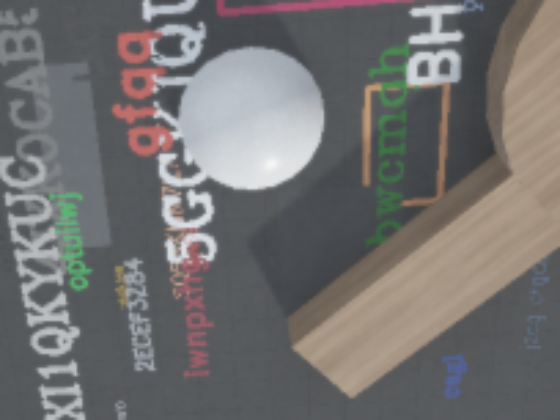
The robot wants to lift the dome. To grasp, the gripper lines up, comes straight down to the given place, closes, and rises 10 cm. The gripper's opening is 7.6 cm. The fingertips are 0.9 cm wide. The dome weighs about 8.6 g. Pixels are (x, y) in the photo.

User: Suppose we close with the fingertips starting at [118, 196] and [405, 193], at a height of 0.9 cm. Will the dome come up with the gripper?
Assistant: No
